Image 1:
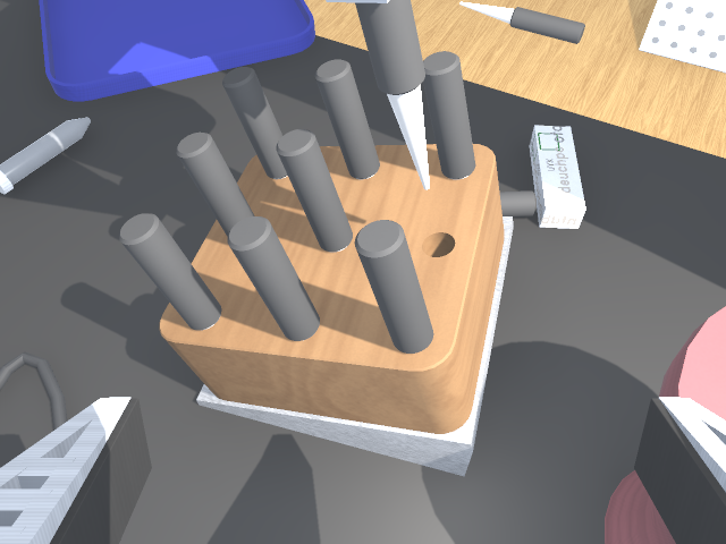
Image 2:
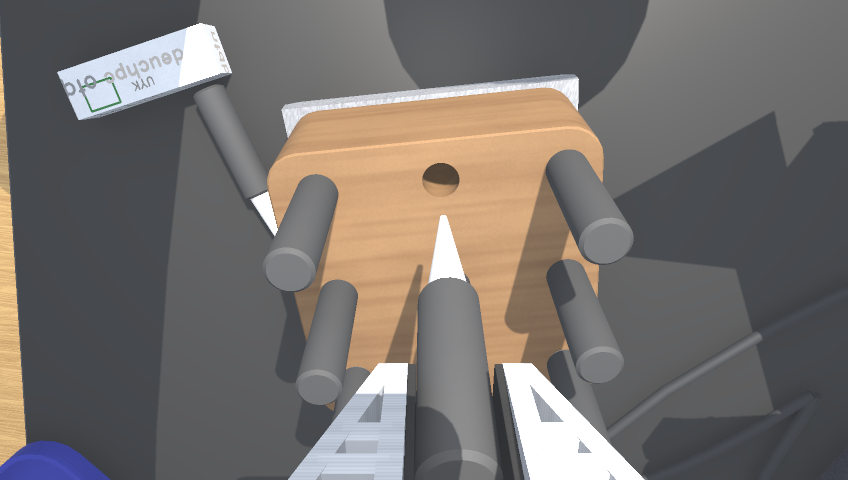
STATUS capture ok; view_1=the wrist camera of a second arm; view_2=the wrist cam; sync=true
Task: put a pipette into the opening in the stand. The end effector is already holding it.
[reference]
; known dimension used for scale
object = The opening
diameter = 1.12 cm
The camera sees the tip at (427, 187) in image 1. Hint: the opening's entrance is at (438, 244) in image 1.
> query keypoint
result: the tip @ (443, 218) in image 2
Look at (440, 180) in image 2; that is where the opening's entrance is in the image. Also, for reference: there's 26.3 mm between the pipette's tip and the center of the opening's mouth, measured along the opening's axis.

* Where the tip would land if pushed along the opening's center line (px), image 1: (440, 245)
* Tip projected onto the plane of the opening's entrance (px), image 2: (440, 177)

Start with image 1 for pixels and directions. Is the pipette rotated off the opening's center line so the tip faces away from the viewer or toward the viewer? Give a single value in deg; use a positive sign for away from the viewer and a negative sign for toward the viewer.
0
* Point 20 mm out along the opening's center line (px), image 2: (442, 209)
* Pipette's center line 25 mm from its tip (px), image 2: (446, 269)
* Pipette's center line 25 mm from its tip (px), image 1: (411, 120)

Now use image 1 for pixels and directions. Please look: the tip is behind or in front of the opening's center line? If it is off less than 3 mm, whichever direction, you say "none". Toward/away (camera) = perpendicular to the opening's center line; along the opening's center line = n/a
none
